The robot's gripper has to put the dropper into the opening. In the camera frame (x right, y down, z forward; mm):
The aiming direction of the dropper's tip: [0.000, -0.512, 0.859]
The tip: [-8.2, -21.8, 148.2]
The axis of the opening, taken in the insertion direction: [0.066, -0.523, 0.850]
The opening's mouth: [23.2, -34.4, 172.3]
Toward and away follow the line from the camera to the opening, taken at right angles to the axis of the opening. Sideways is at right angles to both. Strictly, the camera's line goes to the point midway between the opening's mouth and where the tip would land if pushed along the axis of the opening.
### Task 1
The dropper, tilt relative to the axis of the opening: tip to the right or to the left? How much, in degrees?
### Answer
left, 3.8°

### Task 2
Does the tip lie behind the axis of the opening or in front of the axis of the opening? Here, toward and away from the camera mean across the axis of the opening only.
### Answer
in front

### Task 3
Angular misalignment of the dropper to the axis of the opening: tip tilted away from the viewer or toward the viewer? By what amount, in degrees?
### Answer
away, 1.0°

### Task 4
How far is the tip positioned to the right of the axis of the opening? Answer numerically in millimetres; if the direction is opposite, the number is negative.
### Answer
-29.7
